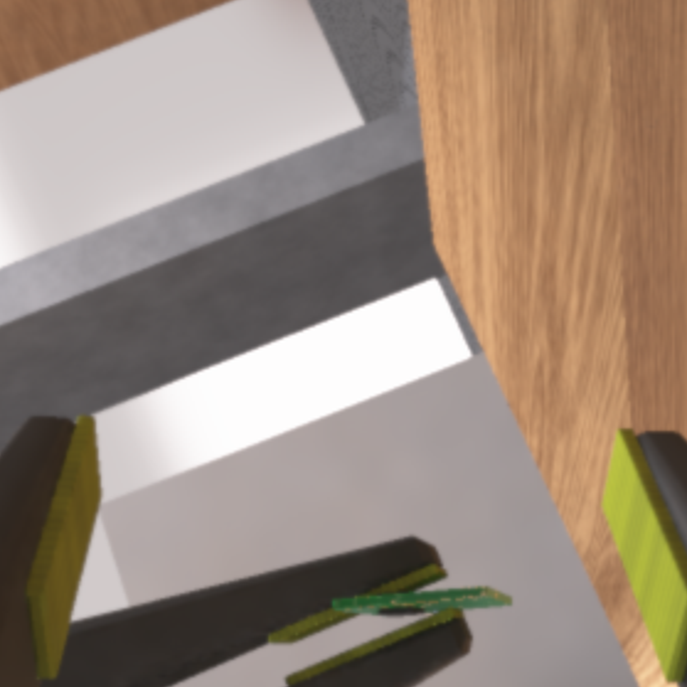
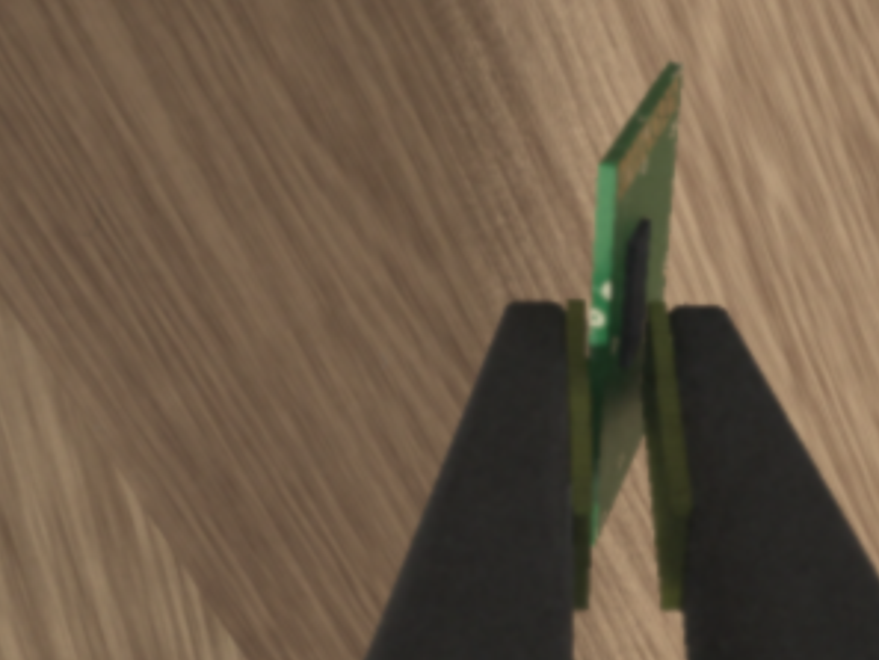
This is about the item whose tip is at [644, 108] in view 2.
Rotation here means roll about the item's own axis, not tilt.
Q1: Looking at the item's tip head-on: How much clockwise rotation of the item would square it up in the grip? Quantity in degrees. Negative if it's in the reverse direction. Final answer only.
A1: -17.5
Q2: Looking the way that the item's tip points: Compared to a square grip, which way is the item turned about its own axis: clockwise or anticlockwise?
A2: anticlockwise
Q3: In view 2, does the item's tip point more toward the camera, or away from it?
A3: toward
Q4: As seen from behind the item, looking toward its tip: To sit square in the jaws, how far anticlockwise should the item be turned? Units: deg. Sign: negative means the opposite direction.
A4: -17.5
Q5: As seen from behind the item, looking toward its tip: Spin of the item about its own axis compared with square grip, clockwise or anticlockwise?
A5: anticlockwise
